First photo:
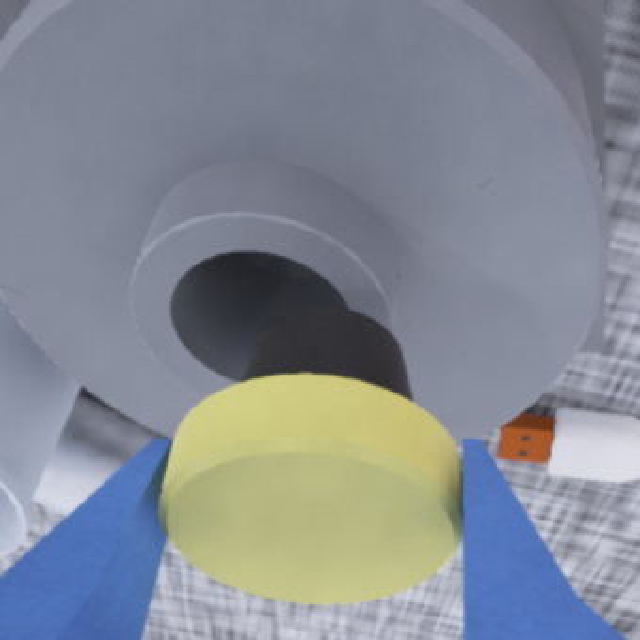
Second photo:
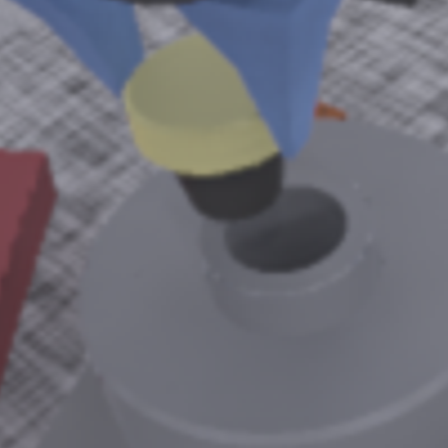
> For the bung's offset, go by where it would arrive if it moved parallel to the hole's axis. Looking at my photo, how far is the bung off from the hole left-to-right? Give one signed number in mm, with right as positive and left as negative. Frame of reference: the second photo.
-7.5 mm
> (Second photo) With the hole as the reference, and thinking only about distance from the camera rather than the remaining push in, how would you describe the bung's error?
Further from the camera than the target
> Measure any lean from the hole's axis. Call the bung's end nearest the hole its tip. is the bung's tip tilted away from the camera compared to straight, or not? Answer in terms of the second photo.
no
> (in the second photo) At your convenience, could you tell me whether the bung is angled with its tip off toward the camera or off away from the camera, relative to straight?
Toward
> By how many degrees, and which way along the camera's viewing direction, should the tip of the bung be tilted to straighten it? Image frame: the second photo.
2° away from the camera
